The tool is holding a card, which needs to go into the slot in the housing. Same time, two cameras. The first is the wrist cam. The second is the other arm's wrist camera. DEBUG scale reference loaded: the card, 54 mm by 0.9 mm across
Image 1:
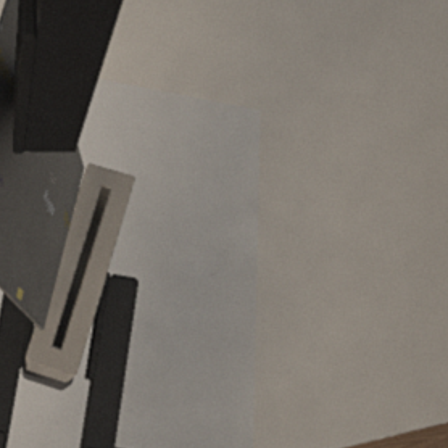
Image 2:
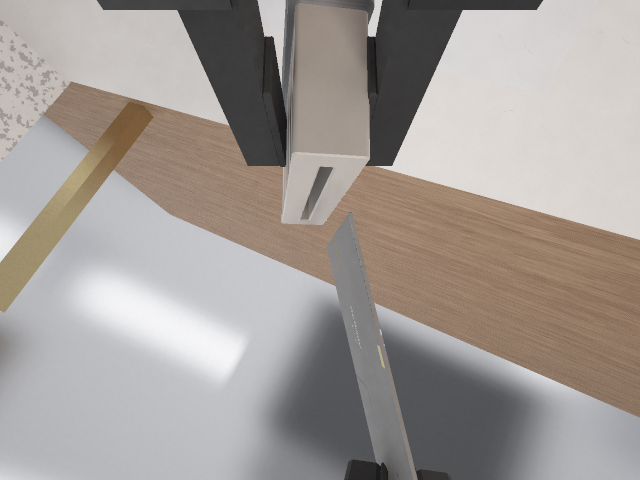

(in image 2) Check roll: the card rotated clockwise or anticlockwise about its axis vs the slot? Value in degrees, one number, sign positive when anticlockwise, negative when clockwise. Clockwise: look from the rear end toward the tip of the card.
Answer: +3
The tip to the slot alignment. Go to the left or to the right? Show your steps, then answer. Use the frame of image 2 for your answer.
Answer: Tip at (336, 232), slot at (312, 200)
Gap along the axis ≈ 9.4 mm
Pushed straight in, it lands at (336, 203)
Its miss has a component of 23.3 px to the right
Scale that way ≈ 3.27 px/mm
Offset = 23.3 / 3.27 = 7.1 mm
Final answer: Left
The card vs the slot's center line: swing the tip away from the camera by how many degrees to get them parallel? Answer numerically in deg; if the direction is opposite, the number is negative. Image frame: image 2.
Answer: +1
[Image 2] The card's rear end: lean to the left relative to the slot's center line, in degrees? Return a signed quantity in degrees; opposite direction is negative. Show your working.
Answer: Tip at (336, 232)
50 mm back along its center line: (375, 401)
If it were straight, that would be at (335, 407)
The difference has a component of 40.6 px to the right
At about 3.53 px/mm, that's 40.6 / 3.53 = 11.5 mm
Its rear end leans asin(11.5 / 50) = 13° that way, so its tip points to the left
Final answer: -13
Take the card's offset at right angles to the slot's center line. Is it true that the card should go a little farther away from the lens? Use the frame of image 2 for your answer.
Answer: No
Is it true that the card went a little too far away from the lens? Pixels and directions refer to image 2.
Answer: Yes
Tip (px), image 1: (63, 246)
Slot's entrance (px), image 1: (82, 264)
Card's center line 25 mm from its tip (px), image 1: (48, 215)
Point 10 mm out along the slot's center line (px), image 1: (85, 256)
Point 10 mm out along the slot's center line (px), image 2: (312, 233)
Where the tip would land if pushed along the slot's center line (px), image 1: (61, 254)
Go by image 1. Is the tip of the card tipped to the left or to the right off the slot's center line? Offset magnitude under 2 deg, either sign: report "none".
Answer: Right
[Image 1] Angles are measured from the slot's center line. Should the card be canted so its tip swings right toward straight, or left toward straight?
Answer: Left
